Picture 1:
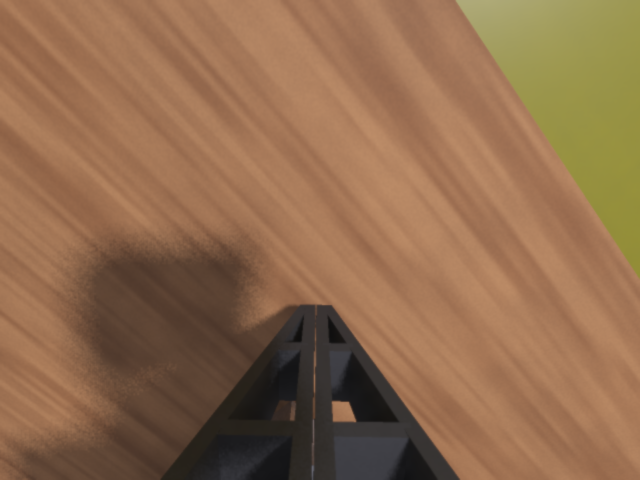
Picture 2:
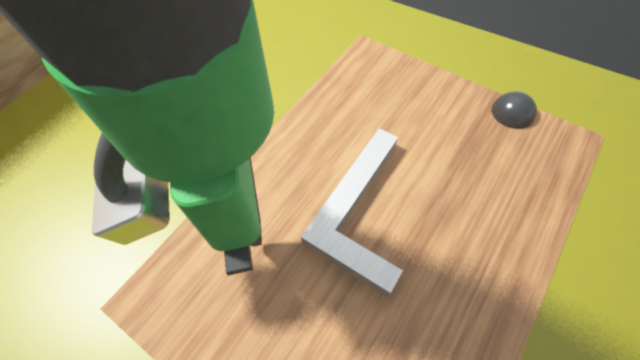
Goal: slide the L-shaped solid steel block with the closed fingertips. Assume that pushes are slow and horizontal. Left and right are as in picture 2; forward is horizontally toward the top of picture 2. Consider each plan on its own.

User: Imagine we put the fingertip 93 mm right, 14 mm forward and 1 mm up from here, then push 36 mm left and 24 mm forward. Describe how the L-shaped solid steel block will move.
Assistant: It slides, and turns clockwise by about 20° (seen from above).

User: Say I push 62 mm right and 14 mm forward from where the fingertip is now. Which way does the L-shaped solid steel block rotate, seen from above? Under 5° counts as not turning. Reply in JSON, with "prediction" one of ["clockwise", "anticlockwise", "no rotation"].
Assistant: {"prediction": "anticlockwise"}

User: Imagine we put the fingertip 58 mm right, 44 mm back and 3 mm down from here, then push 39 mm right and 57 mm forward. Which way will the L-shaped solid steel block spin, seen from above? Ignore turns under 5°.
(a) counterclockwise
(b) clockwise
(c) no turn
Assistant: a

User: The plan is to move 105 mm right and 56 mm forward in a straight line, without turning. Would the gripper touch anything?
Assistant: Yes

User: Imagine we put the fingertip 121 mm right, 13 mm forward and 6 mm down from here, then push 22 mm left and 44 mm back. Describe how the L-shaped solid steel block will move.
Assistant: It slides, and turns clockwise by about 15° (seen from above).

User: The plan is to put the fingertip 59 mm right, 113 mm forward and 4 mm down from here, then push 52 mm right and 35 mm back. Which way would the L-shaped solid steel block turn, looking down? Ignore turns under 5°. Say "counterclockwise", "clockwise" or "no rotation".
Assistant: clockwise

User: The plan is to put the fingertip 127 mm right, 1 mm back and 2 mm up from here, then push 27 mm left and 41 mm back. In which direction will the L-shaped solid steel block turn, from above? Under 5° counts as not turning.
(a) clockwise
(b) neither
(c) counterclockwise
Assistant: a

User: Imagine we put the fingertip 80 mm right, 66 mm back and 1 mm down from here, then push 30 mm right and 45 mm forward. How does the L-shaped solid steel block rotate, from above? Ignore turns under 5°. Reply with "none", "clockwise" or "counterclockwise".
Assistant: counterclockwise

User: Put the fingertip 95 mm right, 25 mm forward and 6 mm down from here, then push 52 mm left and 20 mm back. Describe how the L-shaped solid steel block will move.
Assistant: It slides, and turns clockwise by about 20° (seen from above).

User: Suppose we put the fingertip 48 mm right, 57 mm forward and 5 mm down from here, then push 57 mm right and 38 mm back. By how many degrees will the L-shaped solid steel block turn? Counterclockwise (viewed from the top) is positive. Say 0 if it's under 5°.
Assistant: 0

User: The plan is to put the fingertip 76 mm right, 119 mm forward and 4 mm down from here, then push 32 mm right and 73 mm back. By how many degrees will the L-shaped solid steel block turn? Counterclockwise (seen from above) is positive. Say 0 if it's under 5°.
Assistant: -27
